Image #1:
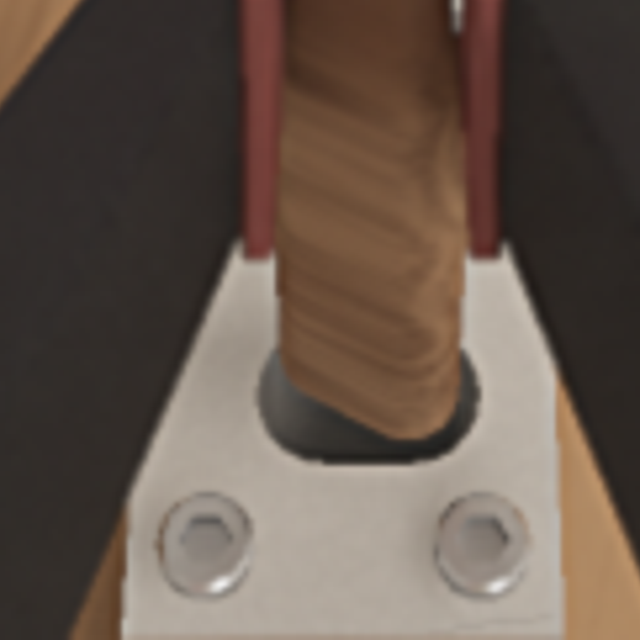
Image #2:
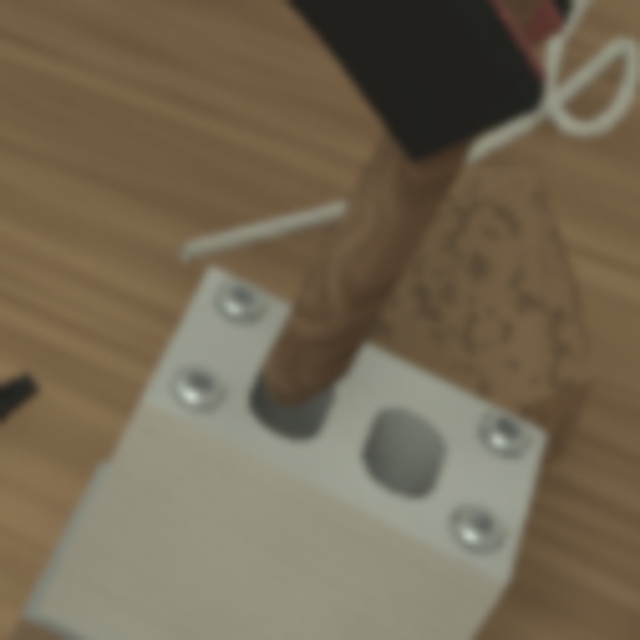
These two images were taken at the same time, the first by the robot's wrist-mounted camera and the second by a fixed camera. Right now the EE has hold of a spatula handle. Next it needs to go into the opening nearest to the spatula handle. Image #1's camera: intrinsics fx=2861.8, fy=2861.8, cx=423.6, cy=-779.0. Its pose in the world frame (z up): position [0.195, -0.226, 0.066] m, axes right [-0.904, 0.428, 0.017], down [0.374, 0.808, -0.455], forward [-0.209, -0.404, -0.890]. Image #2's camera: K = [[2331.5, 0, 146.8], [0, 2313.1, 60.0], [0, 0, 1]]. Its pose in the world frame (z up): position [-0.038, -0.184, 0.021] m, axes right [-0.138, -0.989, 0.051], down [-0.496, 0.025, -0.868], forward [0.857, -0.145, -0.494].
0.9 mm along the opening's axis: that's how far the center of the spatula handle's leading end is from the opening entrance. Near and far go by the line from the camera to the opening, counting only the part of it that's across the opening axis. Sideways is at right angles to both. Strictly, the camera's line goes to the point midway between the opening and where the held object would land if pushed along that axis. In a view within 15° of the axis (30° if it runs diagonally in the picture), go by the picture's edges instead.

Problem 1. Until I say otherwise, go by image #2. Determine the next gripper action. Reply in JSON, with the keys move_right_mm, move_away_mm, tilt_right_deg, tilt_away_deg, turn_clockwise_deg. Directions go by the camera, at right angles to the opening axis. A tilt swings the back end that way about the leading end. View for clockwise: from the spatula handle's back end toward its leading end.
{"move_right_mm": 0.2, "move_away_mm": 0.0, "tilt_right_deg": 0, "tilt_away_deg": 0, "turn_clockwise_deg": -27}
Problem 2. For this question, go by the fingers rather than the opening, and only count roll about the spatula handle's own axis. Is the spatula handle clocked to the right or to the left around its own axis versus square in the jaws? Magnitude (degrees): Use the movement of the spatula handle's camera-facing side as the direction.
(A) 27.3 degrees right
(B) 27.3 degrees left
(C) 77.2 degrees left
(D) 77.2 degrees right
B
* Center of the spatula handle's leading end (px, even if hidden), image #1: (368, 391)
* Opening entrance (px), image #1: (368, 393)
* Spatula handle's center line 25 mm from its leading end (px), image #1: (369, 234)
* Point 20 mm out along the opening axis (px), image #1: (369, 271)
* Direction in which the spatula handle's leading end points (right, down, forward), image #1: [-0.02, 0.70, 0.71]
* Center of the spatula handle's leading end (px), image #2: (293, 390)
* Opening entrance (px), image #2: (292, 395)
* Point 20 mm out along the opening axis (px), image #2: (354, 281)
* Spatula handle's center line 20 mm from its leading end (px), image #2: (356, 275)
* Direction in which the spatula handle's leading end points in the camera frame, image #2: [-0.34, 0.77, 0.54]
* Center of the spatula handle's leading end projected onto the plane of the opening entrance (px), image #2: (291, 395)
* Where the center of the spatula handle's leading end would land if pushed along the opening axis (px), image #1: (368, 396)
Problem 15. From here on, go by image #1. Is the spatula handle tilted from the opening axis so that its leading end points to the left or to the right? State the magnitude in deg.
0.0 degrees
